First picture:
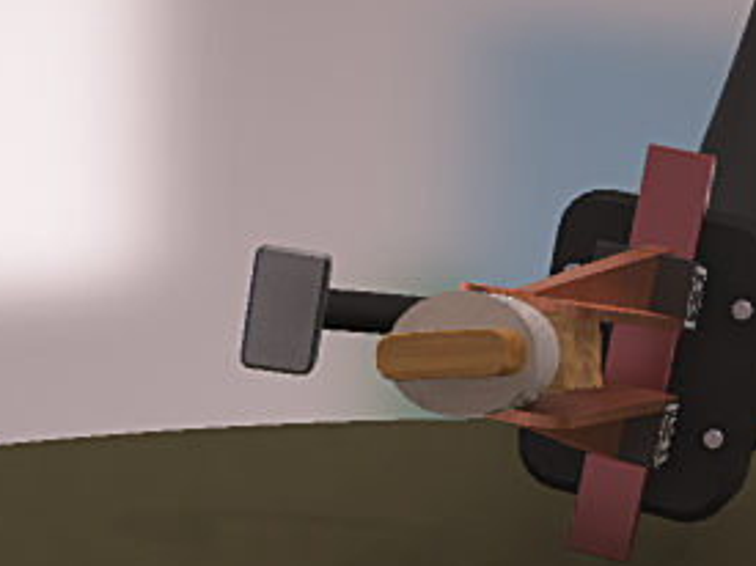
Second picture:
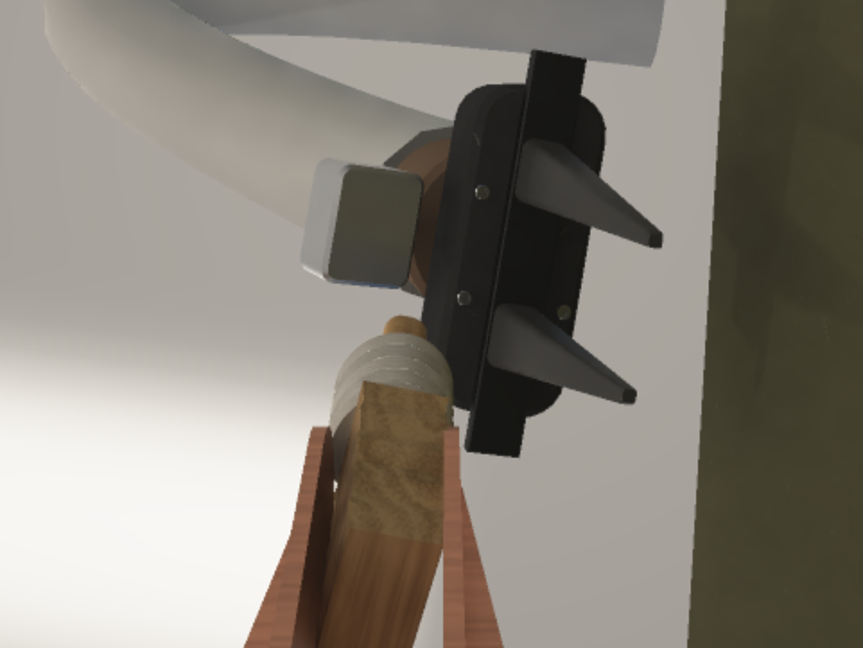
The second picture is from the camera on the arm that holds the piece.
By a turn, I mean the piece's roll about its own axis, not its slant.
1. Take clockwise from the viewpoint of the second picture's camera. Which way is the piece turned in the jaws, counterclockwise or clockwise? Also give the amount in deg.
clockwise, 13 degrees
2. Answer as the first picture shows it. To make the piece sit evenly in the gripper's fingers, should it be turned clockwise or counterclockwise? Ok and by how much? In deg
clockwise, 13 degrees
